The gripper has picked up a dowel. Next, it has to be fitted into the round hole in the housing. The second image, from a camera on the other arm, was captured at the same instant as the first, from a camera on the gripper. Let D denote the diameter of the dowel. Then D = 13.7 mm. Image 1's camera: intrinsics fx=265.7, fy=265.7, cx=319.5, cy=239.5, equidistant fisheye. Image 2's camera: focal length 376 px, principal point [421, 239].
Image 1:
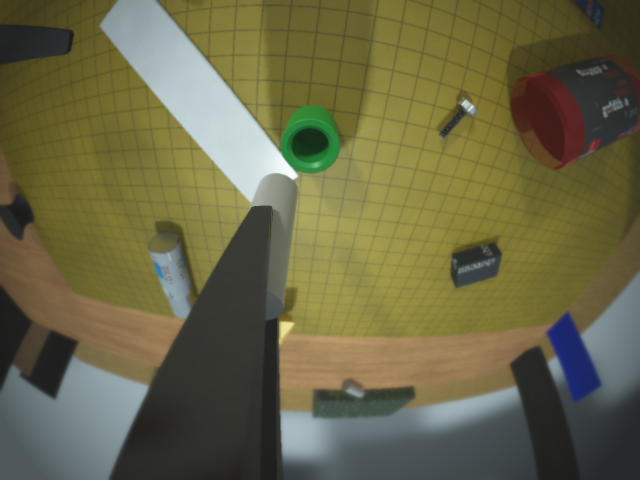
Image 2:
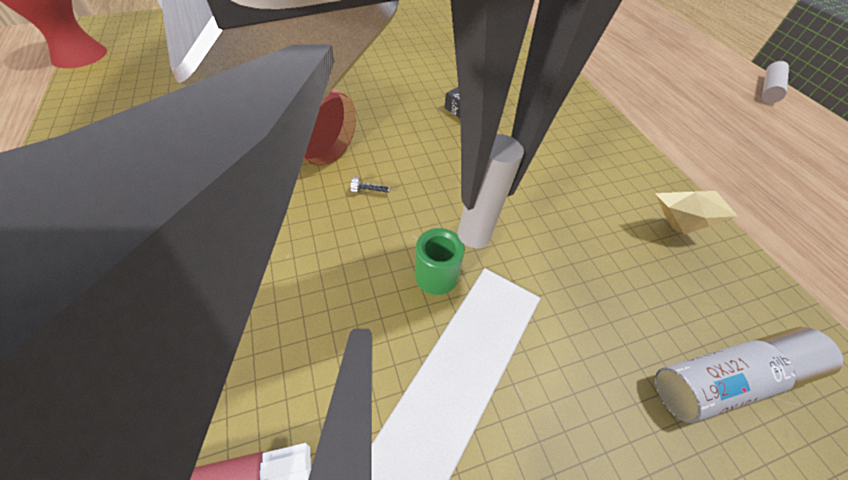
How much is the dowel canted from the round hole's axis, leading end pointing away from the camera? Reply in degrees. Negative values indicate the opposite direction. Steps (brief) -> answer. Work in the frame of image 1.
If it were straight, the dowel would be seen about 31° from end-on
It's seen about 34° from end-on
Its rear end leans 34 - 31 = 3° further from the camera, so its leading end points nearer to the camera
Answer: -3
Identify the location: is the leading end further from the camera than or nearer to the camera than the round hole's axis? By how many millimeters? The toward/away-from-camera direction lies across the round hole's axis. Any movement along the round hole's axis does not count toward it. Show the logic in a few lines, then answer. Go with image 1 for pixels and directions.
Image 1: leading end at [277, 190], round hole at [310, 147]
Image 2: leading end at [474, 234], round hole at [440, 246]
Let g be the gap along the axis, d the offset away from image 1's camera, and s the offset to the right in image 1
s ≈ -8.1 mm
In image 1 it looks 15.3 mm out along the axis: 0.35 g + 0.93 d + 0.11 s = 15.3
In image 2 it looks 6.8 mm out along the axis: 0.58 g + 0.28 d + 0.76 s = 6.8
Solving: g = 17.0 mm, d = 11.0 mm
Answer: 11.0 mm further
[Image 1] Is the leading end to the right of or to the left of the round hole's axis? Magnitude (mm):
8.1 mm left
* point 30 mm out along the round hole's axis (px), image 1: [306, 185]
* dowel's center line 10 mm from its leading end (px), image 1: [273, 208]
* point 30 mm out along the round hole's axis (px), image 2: [446, 201]
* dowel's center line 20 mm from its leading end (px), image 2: [485, 200]
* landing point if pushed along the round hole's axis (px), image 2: [468, 257]
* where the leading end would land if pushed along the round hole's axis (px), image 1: [283, 169]
